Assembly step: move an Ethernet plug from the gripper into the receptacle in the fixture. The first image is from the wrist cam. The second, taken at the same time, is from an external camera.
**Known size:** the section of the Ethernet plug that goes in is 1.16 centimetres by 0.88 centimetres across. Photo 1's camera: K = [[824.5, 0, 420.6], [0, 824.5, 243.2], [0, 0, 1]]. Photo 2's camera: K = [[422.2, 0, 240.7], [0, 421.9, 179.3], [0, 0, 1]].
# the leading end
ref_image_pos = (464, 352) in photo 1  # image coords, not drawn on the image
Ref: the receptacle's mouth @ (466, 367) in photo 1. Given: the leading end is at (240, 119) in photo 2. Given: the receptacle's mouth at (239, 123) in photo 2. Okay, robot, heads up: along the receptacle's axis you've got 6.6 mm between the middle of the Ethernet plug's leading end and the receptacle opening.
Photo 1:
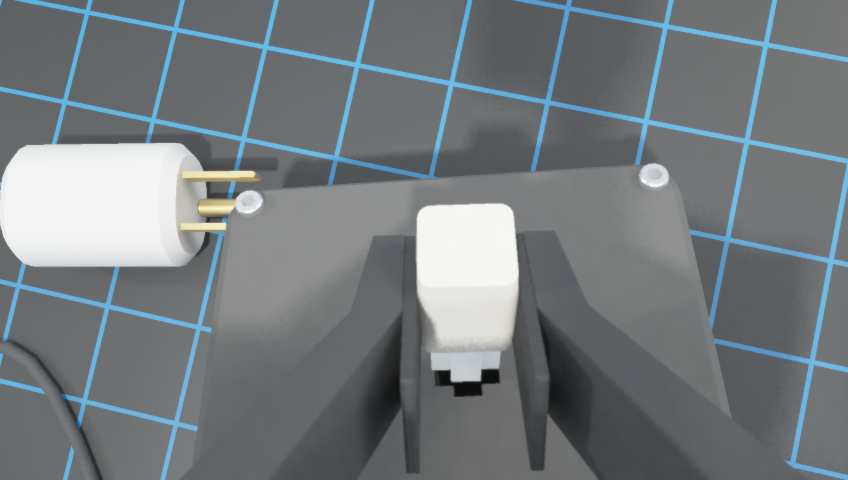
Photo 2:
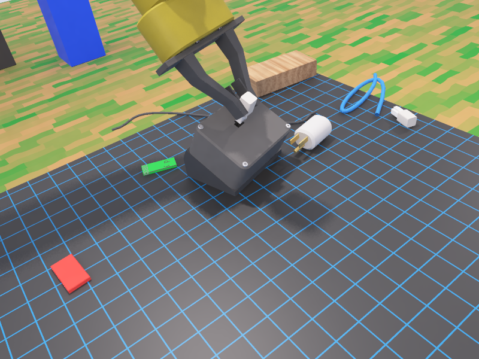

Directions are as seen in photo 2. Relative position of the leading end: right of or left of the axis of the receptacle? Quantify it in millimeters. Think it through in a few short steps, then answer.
Leading end at (240, 119), receptacle at (239, 123)
Gap along the axis ≈ 6.6 mm
Pushed straight in, it lands at (239, 123)
Its miss has a component of 0.0 px right
Scale that way ≈ 0.9 px/mm
Offset = 0.0 / 0.9 = 0.0 mm
Answer: 0.0 mm
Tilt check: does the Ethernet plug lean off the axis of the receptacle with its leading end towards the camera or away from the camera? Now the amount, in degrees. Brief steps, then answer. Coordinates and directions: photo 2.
Leading end at (240, 119)
30 mm back along its center line: (247, 101)
If it were straight, that would be at (248, 101)
The difference has a component of 1.0 px towards the camera
At about 0.66 px/mm, that's 1.0 / 0.66 = 1.5 mm
Its back end leans asin(1.5 / 30) = 3° that way, so its leading end points away from the camera
Answer: Away, 3 degrees
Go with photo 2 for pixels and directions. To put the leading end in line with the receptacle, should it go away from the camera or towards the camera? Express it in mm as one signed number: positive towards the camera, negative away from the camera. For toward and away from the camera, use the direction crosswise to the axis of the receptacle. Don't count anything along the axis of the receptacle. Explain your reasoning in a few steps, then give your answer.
Photo 2: leading end at (240, 119), receptacle at (239, 123)
Photo 1: leading end at (464, 352), receptacle at (466, 367)
Let g be the gap along the axis, d the offset away from photo 2's camera, and s the offset to the right in photo 2
s ≈ 0.0 mm
In photo 2 it looks 4.6 mm out along the axis: 0.7 g + 0.72 d = 4.6
In photo 1 it looks -0.1 mm across the axis (right is positive): -0.95 d - 0.3 s = -0.1
Solving: g = 6.5 mm, d = 0.1 mm
Answer: +0.1
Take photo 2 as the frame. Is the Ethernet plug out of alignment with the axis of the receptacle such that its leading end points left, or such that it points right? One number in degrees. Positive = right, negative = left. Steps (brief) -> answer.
Leading end at (240, 119)
30 mm back along its center line: (247, 101)
If it were straight, that would be at (248, 101)
The difference has a component of 0.9 px left
At about 0.96 px/mm, that's 0.9 / 0.96 = 0.9 mm
Its back end leans asin(0.9 / 30) = 2° that way, so its leading end points right
Answer: +2
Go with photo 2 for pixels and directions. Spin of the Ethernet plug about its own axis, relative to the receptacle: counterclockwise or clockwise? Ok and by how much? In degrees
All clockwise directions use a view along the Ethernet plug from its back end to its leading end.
0 degrees
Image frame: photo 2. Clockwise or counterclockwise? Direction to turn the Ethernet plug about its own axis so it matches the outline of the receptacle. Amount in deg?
0 degrees
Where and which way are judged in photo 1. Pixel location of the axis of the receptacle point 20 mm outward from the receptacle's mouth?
(460, 317)
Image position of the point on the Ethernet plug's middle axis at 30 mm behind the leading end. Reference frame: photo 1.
(466, 266)
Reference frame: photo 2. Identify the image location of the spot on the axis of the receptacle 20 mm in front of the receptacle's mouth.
(244, 111)
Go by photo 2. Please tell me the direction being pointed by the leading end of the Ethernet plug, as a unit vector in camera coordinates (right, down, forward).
[-0.24, 0.51, 0.83]
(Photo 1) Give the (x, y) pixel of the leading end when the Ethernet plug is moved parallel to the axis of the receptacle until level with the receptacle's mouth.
(466, 367)
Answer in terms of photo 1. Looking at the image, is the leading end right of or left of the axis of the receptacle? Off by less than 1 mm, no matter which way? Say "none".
none
